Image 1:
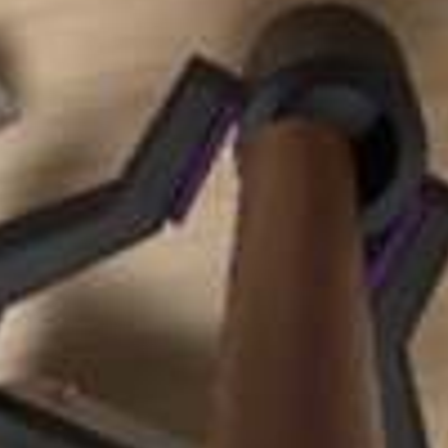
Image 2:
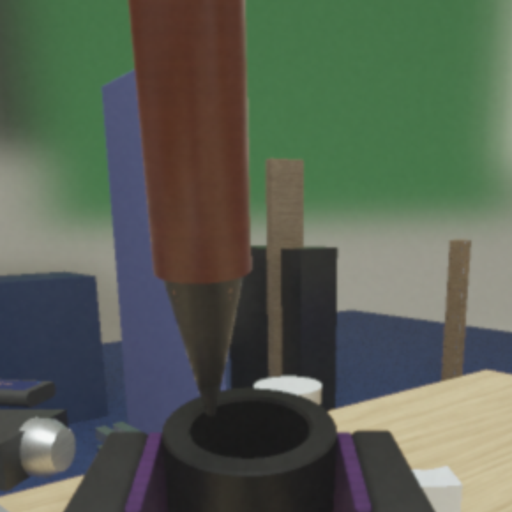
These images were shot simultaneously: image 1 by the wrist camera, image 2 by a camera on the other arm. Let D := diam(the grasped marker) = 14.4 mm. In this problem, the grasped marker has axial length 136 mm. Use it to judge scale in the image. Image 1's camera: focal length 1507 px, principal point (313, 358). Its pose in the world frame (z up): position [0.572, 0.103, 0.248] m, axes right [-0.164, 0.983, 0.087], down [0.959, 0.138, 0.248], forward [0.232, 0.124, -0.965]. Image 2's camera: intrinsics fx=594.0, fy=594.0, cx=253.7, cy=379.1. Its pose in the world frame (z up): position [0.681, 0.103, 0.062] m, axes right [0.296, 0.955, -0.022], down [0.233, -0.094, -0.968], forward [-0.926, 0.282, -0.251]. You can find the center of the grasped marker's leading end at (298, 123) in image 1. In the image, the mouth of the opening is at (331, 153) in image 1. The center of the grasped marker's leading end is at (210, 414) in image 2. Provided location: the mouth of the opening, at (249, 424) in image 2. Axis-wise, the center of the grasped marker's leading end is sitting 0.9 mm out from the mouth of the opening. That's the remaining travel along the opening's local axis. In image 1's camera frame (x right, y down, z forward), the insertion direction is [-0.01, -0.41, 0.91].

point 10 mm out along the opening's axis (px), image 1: (333, 173)
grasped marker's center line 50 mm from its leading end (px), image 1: (297, 239)
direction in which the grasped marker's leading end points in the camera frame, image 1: [-0.01, -0.40, 0.92]
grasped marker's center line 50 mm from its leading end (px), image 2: (191, 72)
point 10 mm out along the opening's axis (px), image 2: (248, 368)
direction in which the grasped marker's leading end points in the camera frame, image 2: [0.02, 0.91, 0.42]
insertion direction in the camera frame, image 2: [0.01, 0.91, 0.42]
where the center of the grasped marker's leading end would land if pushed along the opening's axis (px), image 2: (211, 419)
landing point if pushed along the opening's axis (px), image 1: (298, 121)
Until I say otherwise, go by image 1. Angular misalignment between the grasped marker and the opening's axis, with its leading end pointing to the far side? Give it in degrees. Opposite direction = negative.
0.2
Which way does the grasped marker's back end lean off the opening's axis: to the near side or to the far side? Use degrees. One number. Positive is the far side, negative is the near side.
-0.2
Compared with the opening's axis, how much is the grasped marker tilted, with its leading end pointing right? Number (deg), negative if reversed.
0.4
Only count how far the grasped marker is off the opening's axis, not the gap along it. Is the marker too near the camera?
Yes
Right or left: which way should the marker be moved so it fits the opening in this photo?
right
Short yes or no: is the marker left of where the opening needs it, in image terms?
Yes
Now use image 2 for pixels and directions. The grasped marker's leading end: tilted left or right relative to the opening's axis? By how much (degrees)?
right, 0.5°
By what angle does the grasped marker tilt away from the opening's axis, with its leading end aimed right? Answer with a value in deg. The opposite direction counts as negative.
0.5
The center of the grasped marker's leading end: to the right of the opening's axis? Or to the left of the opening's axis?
left
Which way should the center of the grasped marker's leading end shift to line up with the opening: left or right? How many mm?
right, 6 mm
